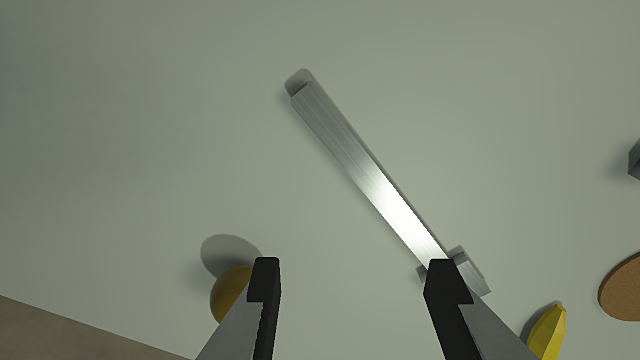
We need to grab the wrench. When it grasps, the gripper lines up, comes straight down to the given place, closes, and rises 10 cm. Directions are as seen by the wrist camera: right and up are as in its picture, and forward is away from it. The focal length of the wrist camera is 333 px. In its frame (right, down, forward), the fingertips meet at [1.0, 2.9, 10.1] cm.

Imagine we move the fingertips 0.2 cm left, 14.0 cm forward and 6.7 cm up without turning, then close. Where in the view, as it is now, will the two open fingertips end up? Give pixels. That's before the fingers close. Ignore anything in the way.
[300, 128] and [361, 128]

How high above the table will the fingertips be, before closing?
0.7 cm

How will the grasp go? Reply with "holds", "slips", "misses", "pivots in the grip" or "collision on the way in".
pivots in the grip

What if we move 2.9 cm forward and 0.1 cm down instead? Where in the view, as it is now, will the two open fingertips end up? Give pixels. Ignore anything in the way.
[289, 255] and [402, 256]

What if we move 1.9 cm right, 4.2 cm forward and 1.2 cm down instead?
[335, 275] and [438, 276]

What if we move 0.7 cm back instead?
[277, 283] and [433, 284]

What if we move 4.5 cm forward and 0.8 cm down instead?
[293, 265] and [394, 266]
